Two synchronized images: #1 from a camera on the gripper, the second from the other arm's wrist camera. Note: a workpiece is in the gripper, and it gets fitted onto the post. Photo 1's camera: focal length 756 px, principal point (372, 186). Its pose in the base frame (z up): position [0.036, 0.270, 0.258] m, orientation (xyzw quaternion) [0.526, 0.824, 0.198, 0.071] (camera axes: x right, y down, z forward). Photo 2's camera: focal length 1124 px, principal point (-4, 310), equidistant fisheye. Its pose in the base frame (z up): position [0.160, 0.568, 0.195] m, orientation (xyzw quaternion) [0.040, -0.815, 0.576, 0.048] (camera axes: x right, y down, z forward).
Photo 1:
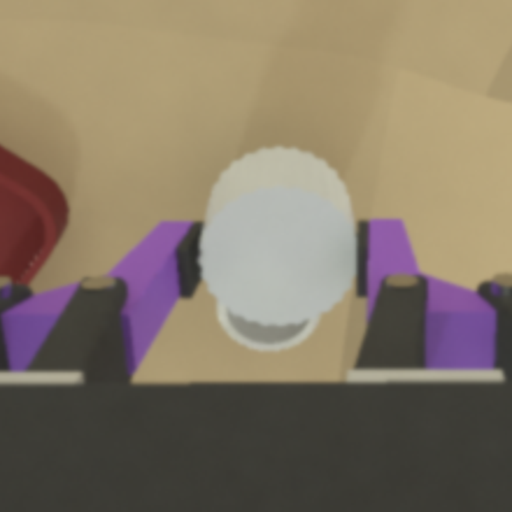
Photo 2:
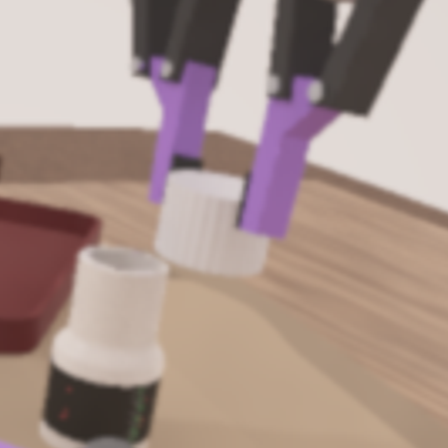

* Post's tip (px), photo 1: (269, 308)
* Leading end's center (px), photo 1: (280, 212)
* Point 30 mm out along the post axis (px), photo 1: (264, 400)
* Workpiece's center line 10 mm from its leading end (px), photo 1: (280, 235)
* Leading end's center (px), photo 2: (208, 257)
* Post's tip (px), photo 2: (124, 259)
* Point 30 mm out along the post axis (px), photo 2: (143, 142)
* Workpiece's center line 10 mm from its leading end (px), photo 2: (216, 220)
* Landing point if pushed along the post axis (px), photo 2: (207, 262)
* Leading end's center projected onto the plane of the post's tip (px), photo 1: (280, 209)
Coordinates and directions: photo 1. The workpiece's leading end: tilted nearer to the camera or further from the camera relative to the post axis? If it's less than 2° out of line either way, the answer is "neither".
neither
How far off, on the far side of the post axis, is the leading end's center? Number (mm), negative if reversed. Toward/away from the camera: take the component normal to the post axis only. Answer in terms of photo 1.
-23.7
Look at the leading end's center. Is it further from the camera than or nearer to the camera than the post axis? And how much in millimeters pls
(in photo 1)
23.7 mm nearer
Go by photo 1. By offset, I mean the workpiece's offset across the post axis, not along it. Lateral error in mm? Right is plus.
1.1 mm
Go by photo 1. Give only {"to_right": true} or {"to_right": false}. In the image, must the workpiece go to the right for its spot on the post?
{"to_right": false}
